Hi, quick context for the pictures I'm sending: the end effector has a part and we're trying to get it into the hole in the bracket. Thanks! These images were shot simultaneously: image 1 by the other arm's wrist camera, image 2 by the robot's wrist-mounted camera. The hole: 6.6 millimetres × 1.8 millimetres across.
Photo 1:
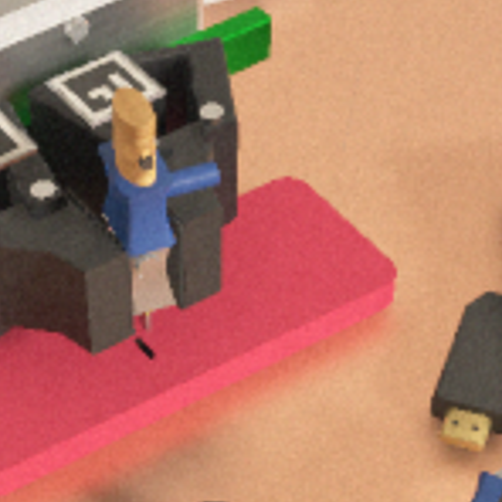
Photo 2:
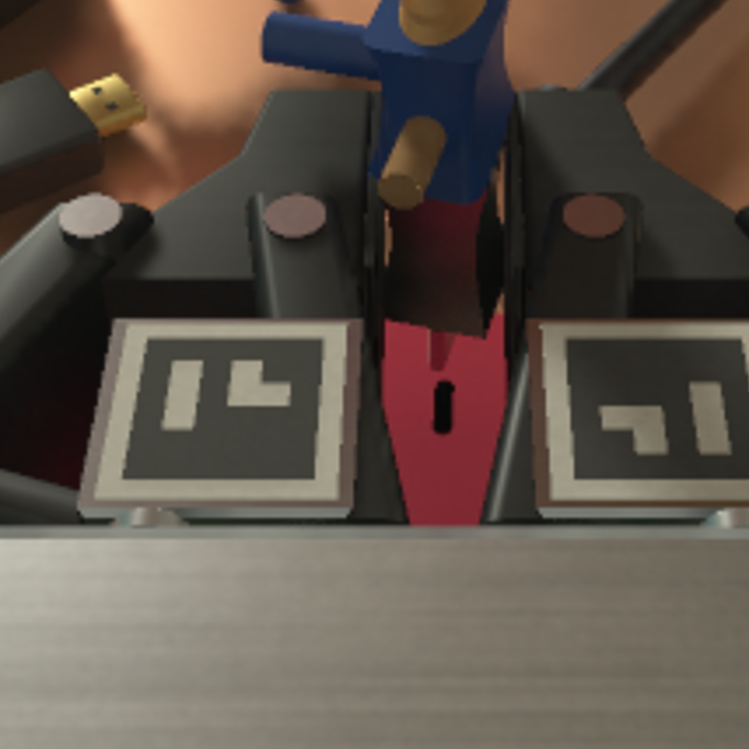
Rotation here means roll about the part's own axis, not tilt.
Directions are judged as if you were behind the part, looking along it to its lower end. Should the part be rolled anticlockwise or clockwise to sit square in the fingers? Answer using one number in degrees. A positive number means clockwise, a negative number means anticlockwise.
-15
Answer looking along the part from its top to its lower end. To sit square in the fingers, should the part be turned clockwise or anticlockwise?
anticlockwise
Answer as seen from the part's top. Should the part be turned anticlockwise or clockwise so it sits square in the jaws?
anticlockwise
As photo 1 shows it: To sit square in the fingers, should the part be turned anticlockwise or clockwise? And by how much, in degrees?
15 degrees anticlockwise
